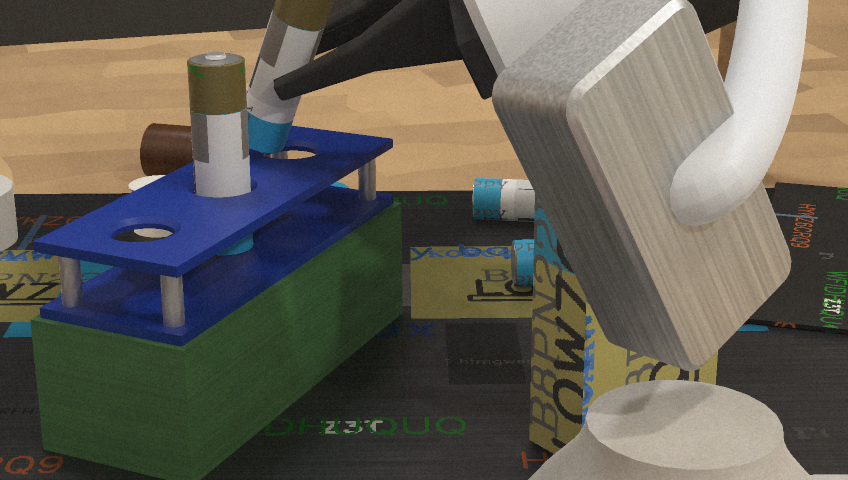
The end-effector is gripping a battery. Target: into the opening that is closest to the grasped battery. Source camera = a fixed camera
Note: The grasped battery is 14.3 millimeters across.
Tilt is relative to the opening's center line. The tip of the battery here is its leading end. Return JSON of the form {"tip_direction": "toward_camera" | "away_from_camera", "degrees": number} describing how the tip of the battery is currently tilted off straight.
{"tip_direction": "away_from_camera", "degrees": 12}
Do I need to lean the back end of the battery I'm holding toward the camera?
No.
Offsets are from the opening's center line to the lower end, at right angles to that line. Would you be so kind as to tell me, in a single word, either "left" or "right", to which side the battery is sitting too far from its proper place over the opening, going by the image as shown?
left
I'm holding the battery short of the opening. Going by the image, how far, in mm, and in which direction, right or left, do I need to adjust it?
9 mm, right
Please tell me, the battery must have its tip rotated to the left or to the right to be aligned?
To the right.
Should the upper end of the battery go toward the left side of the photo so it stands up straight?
Yes
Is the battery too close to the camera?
Yes.
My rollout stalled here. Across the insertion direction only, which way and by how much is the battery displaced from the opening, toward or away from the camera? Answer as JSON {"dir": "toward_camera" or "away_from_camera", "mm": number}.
{"dir": "toward_camera", "mm": 4}
